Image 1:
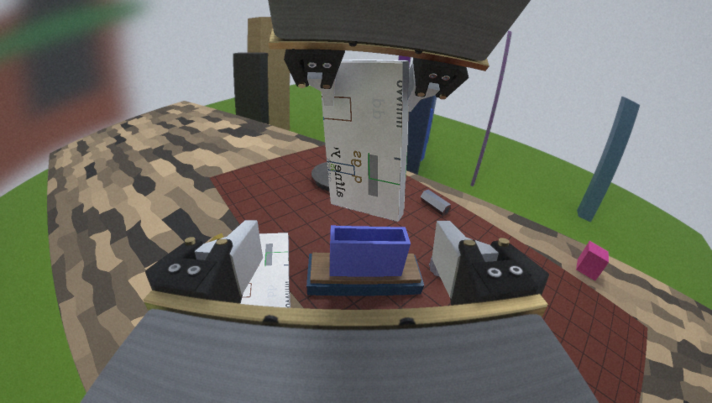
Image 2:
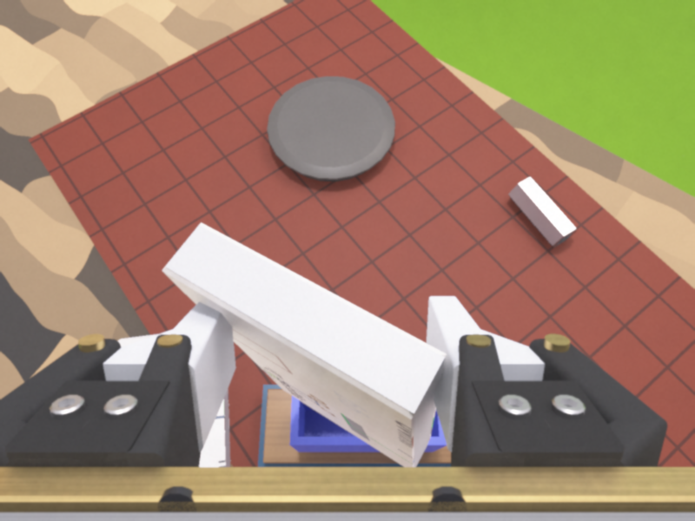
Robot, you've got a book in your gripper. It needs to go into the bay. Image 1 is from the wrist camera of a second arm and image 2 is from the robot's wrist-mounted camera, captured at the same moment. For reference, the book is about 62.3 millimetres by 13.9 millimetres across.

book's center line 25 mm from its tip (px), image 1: (365, 183)
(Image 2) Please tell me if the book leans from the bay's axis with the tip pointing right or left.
right
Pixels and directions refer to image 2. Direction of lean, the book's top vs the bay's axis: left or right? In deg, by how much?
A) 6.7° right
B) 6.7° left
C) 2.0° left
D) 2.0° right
B
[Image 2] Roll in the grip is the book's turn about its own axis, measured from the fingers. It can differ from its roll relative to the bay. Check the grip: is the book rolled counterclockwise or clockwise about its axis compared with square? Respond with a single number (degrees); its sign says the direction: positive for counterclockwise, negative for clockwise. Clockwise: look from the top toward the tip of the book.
-31.9
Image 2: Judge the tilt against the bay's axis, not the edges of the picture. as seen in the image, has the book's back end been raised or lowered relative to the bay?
it's been raised.
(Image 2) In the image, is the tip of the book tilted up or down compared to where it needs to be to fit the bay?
down
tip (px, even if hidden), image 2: (354, 414)
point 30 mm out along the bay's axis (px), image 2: (371, 408)
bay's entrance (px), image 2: (368, 417)
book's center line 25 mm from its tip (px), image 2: (347, 402)
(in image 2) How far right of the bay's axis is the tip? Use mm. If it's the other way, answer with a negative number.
-7
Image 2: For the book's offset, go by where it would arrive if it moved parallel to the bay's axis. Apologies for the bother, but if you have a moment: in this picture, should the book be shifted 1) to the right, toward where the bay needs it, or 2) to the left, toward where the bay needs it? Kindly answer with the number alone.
1
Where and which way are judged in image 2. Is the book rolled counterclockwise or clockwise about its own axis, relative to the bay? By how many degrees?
clockwise, 31.7°
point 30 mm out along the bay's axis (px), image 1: (374, 208)
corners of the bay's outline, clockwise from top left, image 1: (334, 228), (402, 229), (406, 241), (334, 240)
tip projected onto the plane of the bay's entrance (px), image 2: (353, 423)
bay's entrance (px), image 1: (370, 234)
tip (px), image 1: (366, 209)
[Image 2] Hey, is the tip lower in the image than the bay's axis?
yes
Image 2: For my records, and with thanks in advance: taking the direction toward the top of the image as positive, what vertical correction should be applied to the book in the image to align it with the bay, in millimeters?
+3 mm
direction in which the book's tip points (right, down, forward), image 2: [0.12, 0.45, 0.89]
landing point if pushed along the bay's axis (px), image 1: (362, 236)
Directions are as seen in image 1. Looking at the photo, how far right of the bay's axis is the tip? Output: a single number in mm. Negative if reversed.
-6
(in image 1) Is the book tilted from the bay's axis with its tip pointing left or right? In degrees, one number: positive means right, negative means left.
7.0
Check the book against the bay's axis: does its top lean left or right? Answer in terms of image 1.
left
